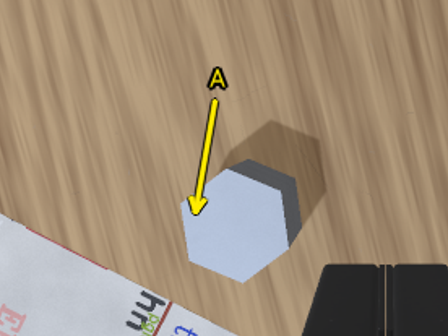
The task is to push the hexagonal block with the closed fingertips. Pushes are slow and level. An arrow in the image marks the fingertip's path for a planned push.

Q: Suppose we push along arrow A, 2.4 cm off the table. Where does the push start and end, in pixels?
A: From [215, 101] to [195, 211]

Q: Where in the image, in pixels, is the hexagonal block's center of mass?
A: [246, 216]

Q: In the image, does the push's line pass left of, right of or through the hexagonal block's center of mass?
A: Left of it

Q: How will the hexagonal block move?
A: It slides, and turns counterclockwise by about 45° (seen from above).
